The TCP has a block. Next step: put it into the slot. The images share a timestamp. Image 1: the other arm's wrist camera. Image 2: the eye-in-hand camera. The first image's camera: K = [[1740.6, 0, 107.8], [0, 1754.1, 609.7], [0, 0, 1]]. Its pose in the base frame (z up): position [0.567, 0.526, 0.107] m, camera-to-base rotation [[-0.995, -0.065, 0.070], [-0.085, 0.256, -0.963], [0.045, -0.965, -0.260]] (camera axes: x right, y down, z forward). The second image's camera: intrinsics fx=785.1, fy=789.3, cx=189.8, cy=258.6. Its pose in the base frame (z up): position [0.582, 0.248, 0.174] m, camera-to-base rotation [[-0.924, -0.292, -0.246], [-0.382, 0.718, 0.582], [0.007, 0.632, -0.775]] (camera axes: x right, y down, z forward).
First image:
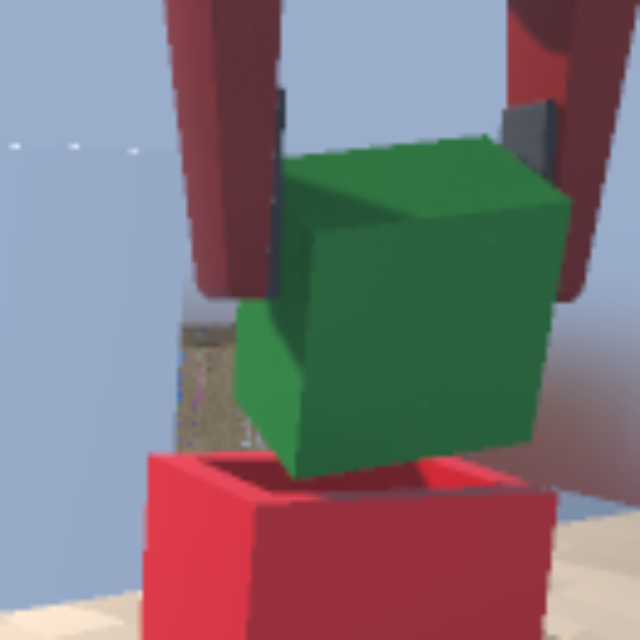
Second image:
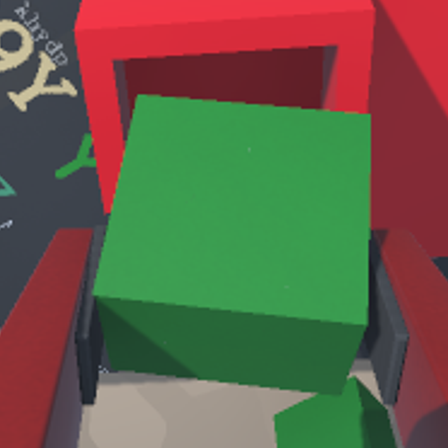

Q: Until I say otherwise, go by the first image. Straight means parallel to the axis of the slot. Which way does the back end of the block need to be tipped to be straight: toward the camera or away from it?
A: The back end needs to be tipped away from the camera.
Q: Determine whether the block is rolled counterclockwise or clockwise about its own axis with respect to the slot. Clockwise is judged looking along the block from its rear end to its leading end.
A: Clockwise
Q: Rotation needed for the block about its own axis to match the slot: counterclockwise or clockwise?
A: Counterclockwise
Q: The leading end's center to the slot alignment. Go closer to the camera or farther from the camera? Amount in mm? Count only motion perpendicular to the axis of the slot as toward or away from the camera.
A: Farther, 0.1 mm
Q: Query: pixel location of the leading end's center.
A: (378, 419)
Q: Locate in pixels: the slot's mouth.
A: (348, 472)
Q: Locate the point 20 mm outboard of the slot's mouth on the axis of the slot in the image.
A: (360, 316)
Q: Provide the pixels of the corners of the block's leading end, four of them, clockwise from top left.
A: (232, 397), (454, 364), (531, 442), (294, 480)
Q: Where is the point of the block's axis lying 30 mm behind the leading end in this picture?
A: (403, 196)
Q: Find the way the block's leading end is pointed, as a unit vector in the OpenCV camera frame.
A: [-0.01, 0.81, 0.59]
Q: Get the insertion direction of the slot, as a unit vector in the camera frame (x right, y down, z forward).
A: [-0.04, 0.96, 0.26]
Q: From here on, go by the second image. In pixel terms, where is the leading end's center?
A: (249, 154)
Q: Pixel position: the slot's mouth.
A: (227, 120)
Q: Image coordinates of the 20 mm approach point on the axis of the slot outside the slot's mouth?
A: (234, 195)
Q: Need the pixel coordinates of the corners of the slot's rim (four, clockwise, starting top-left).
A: (112, 59), (338, 44), (331, 175), (130, 188)
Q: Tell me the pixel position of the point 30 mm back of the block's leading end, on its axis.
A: (227, 336)
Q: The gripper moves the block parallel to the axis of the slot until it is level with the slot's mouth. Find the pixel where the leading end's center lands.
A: (246, 129)
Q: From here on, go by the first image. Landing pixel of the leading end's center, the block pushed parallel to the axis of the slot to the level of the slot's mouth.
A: (374, 474)
